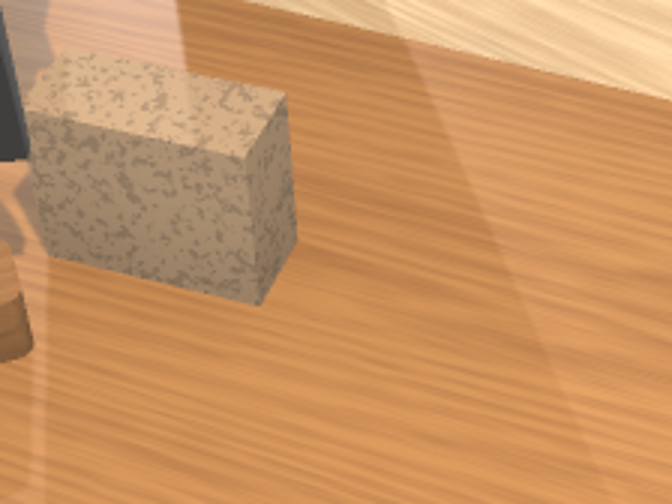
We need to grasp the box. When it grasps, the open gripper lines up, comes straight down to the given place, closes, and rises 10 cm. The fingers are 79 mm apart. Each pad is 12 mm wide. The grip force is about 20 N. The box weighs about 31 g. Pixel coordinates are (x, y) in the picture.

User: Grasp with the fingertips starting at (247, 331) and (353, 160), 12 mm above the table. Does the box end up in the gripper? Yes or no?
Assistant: No
